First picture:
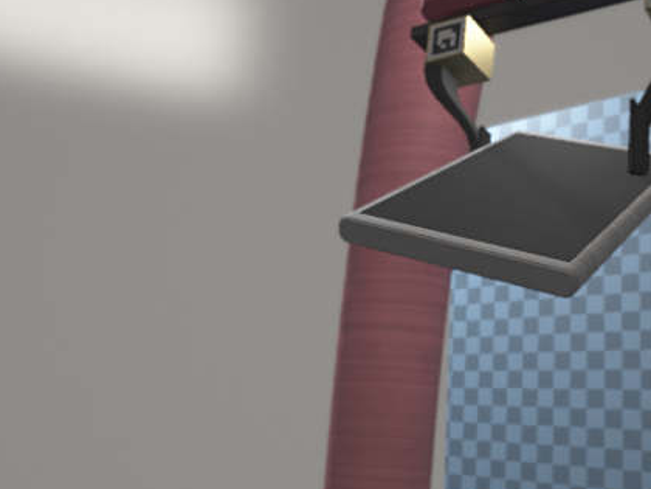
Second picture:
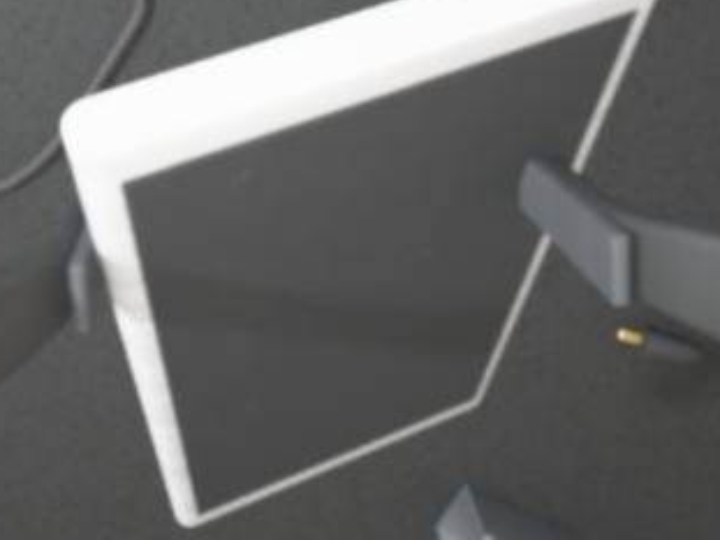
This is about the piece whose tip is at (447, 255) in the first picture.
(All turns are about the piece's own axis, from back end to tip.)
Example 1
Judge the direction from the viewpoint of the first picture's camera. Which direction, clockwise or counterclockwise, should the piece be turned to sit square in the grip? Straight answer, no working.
Counterclockwise
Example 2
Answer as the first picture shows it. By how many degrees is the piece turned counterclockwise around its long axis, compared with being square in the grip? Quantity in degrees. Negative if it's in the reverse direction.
-18
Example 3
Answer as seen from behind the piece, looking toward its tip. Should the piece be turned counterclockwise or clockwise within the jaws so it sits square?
Clockwise
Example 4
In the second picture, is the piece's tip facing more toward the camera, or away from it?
Away
